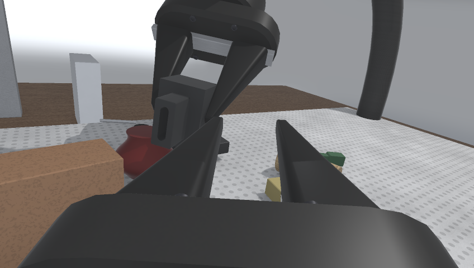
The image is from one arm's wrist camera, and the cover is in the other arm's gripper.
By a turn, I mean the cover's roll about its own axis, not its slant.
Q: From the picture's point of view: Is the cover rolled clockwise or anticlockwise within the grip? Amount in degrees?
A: 0°
